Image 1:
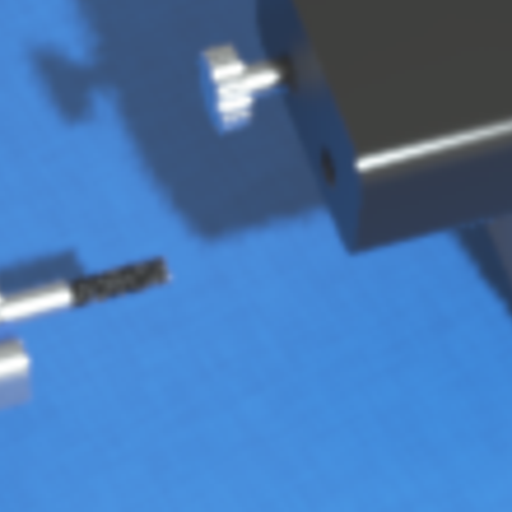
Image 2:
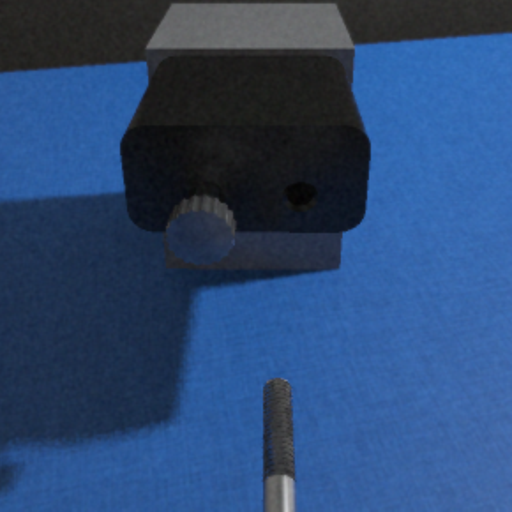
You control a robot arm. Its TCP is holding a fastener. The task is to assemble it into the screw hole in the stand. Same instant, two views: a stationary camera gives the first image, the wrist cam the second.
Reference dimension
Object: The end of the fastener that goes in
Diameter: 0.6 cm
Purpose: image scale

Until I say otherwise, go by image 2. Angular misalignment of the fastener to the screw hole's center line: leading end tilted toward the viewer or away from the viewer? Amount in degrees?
0°

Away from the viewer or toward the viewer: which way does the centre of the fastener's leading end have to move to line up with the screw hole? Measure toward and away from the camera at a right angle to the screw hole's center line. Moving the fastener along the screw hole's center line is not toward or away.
toward
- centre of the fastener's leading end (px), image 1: [165, 269]
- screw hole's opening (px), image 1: [327, 167]
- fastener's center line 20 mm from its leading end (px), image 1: [61, 296]
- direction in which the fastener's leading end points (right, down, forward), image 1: [0.96, -0.27, 0.11]
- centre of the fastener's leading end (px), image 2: [277, 387]
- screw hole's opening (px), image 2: [300, 196]
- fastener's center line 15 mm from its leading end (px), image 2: [278, 462]
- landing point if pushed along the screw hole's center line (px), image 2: [275, 287]
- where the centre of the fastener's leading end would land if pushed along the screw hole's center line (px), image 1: [309, 232]
